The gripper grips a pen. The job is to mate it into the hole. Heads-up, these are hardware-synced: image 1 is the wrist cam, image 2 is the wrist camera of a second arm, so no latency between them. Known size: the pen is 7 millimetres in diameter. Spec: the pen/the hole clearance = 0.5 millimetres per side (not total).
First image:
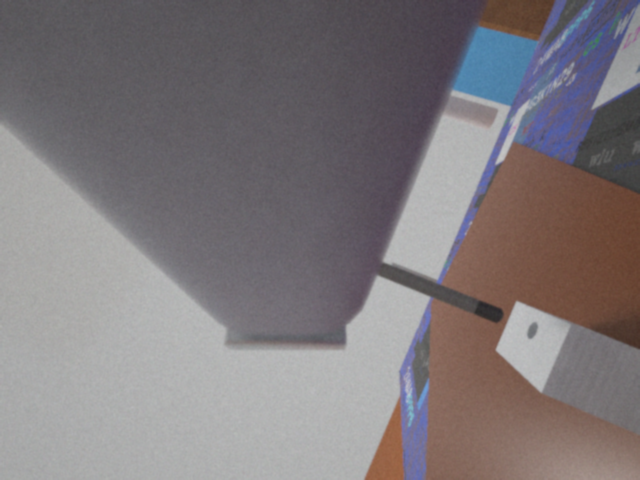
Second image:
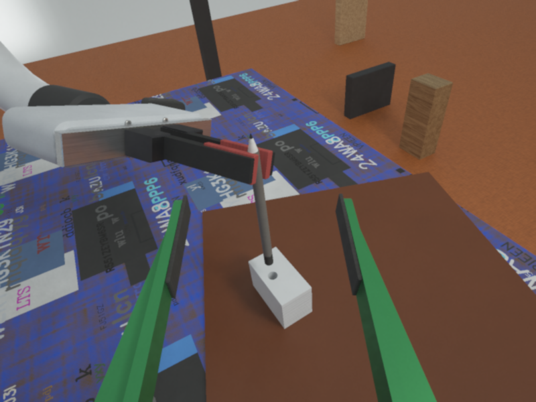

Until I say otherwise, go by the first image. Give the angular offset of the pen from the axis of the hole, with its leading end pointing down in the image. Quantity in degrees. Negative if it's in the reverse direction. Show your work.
Leading end at [500, 316]
50 mm back along its center line: [392, 273]
If it were straight, that would be at [392, 273]
The difference has a component of 0.0 px up in the image
At about 2.14 px/mm, that's 0.0 / 2.14 = 0.0 mm
Its tail end leans asin(0.0 / 50) = 0° that way
So: 0

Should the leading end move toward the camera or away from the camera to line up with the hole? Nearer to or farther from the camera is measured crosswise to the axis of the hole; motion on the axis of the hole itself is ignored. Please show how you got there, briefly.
The first image: leading end at [500, 316], hole at [532, 330]
The second image: leading end at [269, 262], hole at [272, 275]
Let g be the gap along the axis, d the offset away from the first image's camera, and s the offset downward in the first image
s ≈ -0.5 mm
In the first image it looks 12.5 mm out along the axis: 0.91 g + 0.41 d = 12.5
In the second image it looks 10.0 mm out along the axis: 0.6 g - 0.69 d + 0.39 s = 10.0
Solving: g = 14.7 mm, d = -2.0 mm
So: away
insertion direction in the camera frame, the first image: [0.91, 0.36, -0.18]
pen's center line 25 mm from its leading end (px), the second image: [266, 241]
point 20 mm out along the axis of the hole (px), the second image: [270, 259]
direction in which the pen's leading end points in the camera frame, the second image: [0.09, 0.75, 0.65]
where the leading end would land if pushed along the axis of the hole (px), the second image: [270, 274]
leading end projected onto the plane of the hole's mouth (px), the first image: [534, 330]

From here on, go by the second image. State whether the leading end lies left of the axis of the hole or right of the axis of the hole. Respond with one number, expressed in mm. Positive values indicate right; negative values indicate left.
-1.4

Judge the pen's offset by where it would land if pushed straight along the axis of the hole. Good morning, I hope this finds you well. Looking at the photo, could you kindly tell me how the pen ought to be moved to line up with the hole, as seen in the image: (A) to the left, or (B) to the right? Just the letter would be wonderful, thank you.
B
